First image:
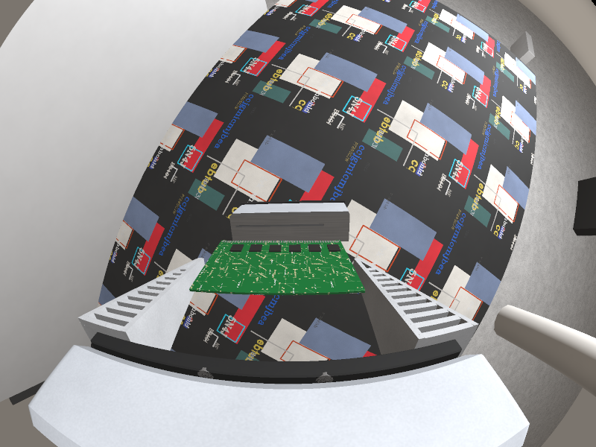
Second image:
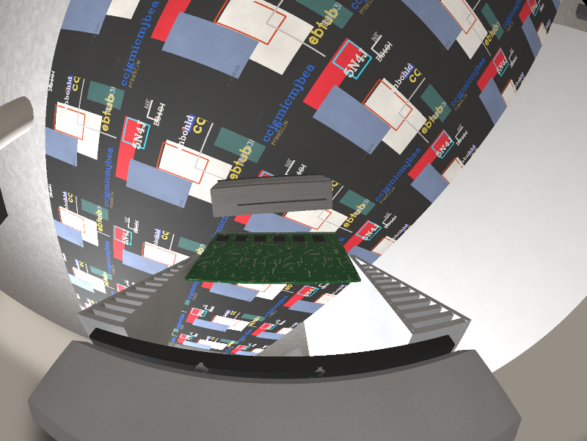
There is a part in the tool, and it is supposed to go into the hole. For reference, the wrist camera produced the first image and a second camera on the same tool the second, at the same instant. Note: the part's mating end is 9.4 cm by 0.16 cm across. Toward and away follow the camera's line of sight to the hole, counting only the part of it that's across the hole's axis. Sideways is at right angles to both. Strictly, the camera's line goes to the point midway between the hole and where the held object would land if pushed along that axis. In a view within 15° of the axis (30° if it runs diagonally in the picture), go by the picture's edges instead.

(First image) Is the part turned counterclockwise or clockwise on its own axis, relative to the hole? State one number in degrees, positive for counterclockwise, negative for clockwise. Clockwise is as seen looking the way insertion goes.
-2
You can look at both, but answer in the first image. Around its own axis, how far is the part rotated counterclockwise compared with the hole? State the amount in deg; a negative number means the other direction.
-2
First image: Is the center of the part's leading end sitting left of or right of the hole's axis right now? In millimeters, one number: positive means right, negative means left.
+7
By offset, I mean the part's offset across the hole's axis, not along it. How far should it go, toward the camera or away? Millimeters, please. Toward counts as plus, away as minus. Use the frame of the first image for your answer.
-12 mm
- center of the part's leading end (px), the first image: (280, 241)
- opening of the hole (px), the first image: (278, 225)
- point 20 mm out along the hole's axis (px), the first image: (275, 232)
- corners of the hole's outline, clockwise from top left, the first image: (237, 225), (321, 224), (321, 226), (237, 227)
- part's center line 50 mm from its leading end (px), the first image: (277, 274)
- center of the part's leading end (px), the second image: (275, 232)
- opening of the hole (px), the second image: (282, 201)
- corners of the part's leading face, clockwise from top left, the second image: (220, 231), (332, 231), (332, 233), (220, 233)
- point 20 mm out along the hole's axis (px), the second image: (284, 206)
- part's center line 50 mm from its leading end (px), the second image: (272, 264)
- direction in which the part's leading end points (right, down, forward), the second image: [-0.02, -0.33, 0.94]
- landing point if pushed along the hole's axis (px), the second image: (272, 210)
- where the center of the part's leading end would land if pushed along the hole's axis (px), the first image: (288, 217)
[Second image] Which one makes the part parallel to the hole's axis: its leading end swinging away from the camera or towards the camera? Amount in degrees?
towards, 1°
